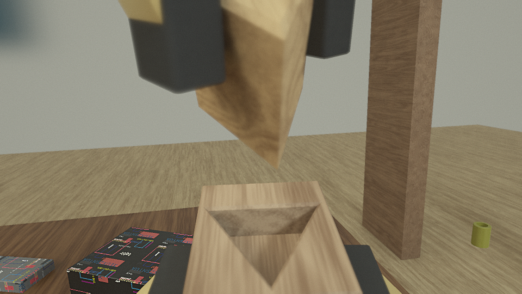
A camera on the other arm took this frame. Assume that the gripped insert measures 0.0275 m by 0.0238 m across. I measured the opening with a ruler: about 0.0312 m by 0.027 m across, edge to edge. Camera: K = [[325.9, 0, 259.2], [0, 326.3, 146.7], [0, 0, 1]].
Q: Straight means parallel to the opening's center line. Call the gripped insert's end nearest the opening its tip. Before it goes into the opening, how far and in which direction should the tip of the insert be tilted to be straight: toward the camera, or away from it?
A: 23.3° toward the camera
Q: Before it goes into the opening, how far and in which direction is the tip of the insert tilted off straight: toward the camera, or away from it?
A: 23.3° away from the camera
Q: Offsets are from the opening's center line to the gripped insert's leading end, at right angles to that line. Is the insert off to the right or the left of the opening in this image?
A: The left
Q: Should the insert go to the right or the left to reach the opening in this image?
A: The right
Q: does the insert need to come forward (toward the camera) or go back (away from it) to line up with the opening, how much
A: forward, 8 mm
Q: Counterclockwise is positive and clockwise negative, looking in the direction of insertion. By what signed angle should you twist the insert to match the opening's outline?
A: -10.7°
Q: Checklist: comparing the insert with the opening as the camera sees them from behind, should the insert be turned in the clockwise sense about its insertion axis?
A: Yes
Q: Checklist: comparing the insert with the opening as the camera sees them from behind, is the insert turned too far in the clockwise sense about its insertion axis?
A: No
